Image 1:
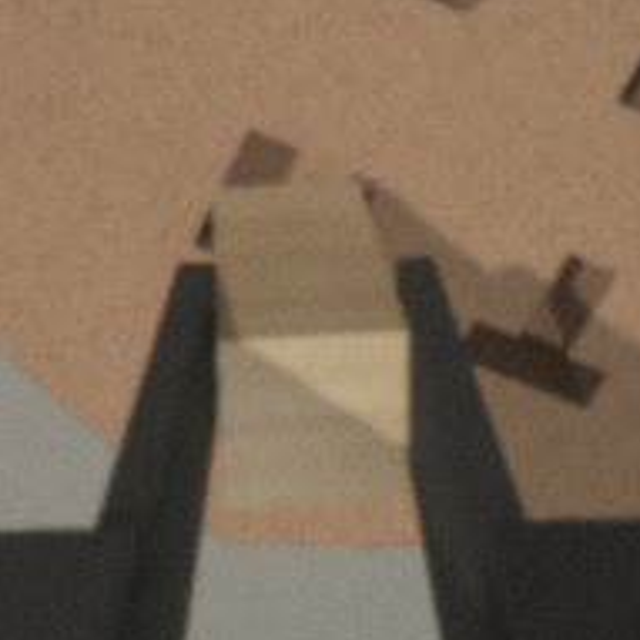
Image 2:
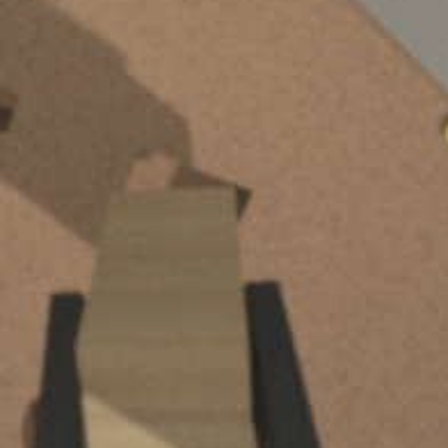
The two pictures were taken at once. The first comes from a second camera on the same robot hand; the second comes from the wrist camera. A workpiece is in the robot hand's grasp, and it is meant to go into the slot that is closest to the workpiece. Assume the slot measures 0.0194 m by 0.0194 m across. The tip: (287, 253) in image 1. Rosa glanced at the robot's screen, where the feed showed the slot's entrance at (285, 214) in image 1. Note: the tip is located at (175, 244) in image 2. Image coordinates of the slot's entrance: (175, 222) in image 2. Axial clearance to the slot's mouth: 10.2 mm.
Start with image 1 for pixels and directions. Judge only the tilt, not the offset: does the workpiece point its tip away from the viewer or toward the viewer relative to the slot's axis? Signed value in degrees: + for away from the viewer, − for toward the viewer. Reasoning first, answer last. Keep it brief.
Tip at (287, 253)
30 mm back along its center line: (306, 365)
If it were straight, that would be at (286, 392)
The difference has a component of 25.8 px toward the viewer
At about 7.95 px/mm, that's 25.8 / 7.95 = 3.2 mm
Its back end leans asin(3.2 / 30) = 6° that way, so its tip points away from the viewer
Answer: 6

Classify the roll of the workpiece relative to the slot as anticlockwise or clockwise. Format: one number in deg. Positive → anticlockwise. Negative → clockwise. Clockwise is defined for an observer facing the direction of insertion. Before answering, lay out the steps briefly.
Across its tip, its midline runs from (215, 256) to (358, 249)
Matched to the slot, that would run from (221, 227) to (352, 278)
So it's rolled about 26° anticlockwise
Answer: 26

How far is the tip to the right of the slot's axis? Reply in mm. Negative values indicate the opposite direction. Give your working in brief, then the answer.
Tip at (287, 253), slot at (285, 214)
Gap along the axis ≈ 10.2 mm
Pushed straight in, it lands at (287, 215)
Its miss has a component of 2.3 px to the right
Scale that way ≈ 7.4 px/mm
Offset = 2.3 / 7.4 = 0.3 mm
Answer: 0.3

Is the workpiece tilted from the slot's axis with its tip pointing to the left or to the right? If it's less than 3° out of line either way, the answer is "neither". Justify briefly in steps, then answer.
Tip at (287, 253)
30 mm back along its center line: (306, 365)
If it were straight, that would be at (286, 392)
The difference has a component of 19.4 px to the right
At about 9.34 px/mm, that's 19.4 / 9.34 = 2.1 mm
Its back end leans asin(2.1 / 30) = 4° that way, so its tip points to the left
Answer: Left

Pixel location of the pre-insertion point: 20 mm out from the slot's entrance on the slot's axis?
(284, 292)

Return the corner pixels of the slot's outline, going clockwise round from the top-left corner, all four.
(248, 127), (381, 182), (319, 297), (190, 245)

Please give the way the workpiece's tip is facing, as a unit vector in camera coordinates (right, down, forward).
[-0.08, -0.24, 0.97]

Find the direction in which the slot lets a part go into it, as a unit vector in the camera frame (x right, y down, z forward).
[-0.01, -0.34, 0.94]

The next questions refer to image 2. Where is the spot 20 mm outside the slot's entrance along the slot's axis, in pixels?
(180, 269)

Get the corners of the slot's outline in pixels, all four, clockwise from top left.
(141, 148), (253, 191), (207, 294), (98, 253)

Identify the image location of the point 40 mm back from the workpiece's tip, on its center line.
(166, 408)

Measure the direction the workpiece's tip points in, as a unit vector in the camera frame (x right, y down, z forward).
[0.12, -0.34, 0.93]

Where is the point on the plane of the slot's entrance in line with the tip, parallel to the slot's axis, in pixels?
(173, 221)
